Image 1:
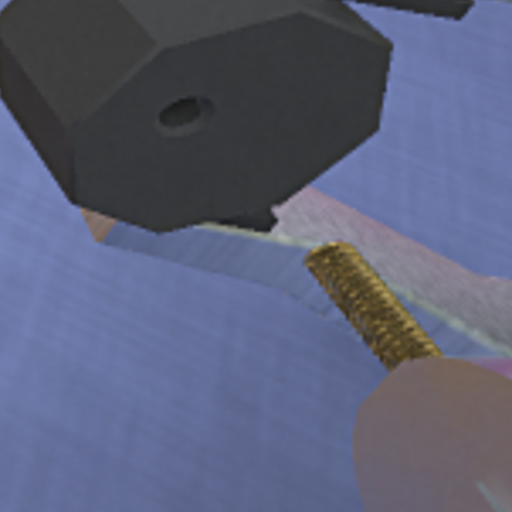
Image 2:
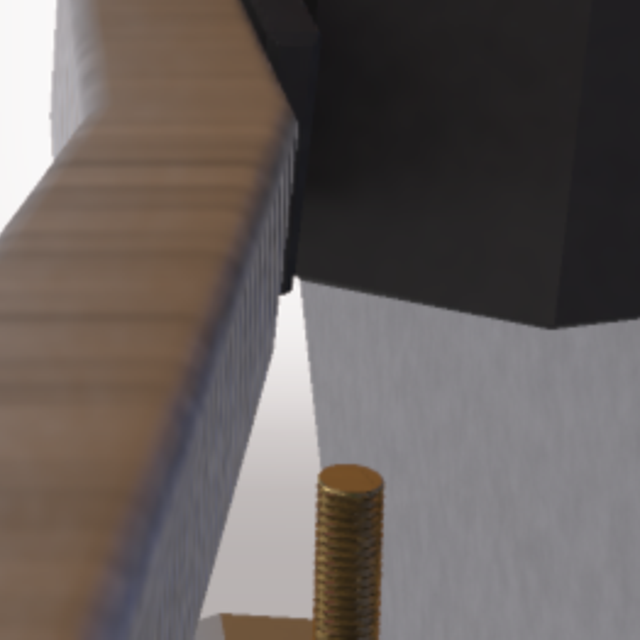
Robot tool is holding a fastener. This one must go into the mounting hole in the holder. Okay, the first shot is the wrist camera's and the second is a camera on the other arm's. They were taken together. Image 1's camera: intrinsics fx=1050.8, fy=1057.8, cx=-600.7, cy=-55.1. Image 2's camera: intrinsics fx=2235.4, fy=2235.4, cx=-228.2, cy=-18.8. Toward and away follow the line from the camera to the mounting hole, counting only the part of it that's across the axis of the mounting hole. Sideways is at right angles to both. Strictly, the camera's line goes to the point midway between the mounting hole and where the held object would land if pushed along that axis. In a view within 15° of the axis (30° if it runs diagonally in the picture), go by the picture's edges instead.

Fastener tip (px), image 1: (327, 254)
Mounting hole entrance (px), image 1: (184, 117)
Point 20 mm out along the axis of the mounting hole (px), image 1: (326, 281)
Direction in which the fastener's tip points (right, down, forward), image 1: [0.00, -0.62, 0.79]
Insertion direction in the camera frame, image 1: [0.00, -0.57, 0.82]
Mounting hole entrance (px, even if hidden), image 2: (424, 178)
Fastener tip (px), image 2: (350, 477)
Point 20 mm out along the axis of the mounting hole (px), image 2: (392, 498)
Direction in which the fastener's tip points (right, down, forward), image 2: [-0.04, -0.97, -0.25]
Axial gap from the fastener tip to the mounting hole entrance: 19 mm
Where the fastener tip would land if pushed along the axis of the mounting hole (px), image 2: (378, 173)
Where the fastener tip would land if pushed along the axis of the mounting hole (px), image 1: (191, 99)
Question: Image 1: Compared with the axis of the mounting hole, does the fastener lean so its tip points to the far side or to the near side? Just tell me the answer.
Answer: Near side
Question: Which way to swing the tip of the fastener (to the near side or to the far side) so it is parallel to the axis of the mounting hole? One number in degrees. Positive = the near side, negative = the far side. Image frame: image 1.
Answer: -2
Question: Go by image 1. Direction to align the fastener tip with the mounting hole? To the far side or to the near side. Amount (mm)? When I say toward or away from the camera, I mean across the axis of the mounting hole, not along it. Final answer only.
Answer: 2 mm to the far side
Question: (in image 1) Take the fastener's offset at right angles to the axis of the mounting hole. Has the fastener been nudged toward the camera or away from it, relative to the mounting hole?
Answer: Toward it
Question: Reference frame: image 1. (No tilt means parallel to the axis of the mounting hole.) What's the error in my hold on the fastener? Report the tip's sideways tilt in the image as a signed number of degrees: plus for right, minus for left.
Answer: 2°
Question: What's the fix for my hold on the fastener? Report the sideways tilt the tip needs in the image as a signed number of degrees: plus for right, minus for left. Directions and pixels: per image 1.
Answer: -2°
